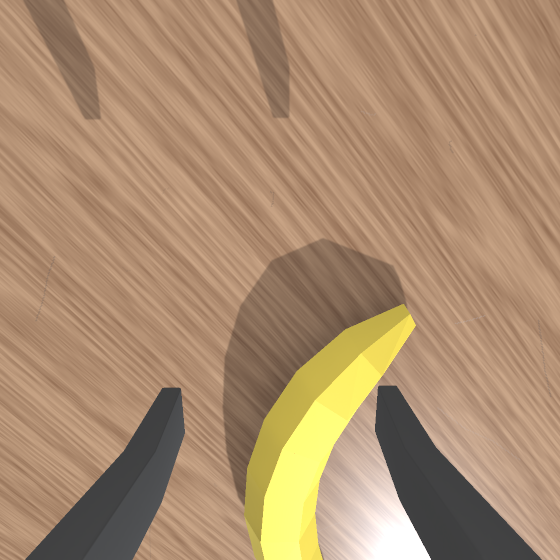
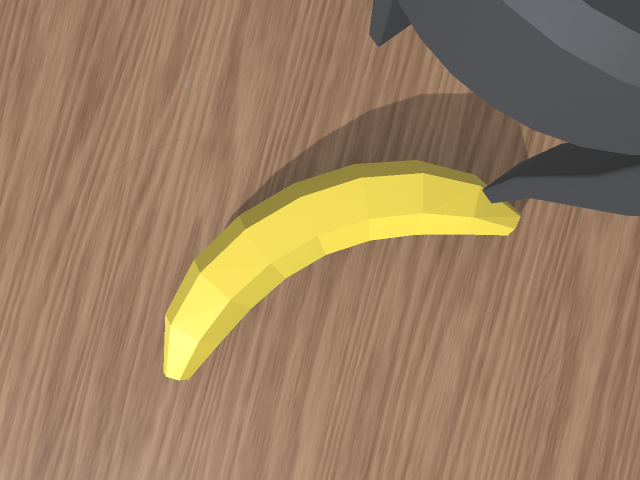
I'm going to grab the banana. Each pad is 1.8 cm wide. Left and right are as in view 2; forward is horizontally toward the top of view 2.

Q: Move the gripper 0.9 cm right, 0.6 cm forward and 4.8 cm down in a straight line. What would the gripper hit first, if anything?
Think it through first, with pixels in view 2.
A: Path of the gripper's tip: [449, 104] to [441, 124]
Height above the table: 5.6 cm to 0.8 cm
After 3.3 cm, a finger hits the banana at [471, 190].
Answer: The banana
